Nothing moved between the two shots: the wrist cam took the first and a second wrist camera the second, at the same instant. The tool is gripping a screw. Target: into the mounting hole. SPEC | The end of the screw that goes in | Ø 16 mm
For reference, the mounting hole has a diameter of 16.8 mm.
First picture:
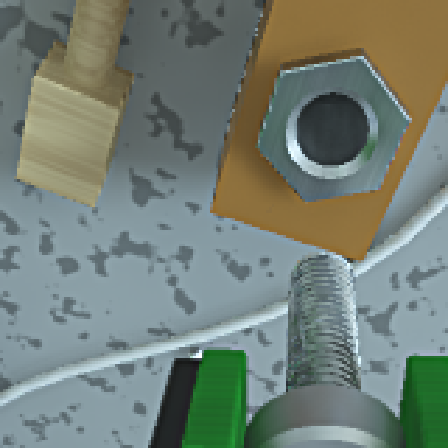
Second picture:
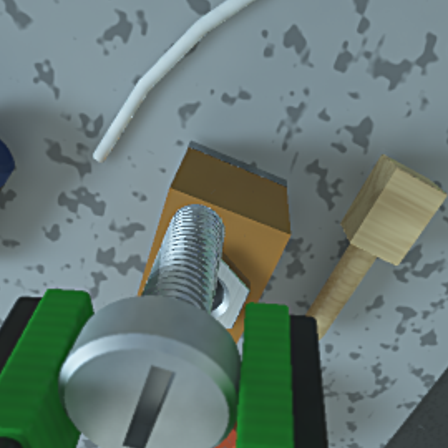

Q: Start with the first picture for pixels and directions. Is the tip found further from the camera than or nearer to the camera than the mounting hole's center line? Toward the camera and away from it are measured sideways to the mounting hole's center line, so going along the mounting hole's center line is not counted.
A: Further

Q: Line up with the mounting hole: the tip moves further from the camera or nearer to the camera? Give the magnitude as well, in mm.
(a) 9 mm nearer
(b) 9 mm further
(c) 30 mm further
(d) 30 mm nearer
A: d

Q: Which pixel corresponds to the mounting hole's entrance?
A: (332, 134)

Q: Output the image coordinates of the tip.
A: (322, 279)

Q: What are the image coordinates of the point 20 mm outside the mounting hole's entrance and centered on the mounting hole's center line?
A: (333, 174)

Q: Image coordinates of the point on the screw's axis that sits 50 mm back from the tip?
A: (323, 416)

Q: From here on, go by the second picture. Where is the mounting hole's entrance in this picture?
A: (199, 296)

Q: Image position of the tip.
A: (197, 229)

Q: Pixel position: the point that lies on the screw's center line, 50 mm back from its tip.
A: (168, 335)

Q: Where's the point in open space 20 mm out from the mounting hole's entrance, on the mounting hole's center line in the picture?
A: (192, 331)

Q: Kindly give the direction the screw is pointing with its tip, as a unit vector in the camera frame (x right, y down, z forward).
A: [0.03, -0.60, 0.80]

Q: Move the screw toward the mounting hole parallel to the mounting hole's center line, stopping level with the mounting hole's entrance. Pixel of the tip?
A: (202, 213)

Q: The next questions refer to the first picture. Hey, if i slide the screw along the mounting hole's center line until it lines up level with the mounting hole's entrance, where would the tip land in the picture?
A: (322, 254)
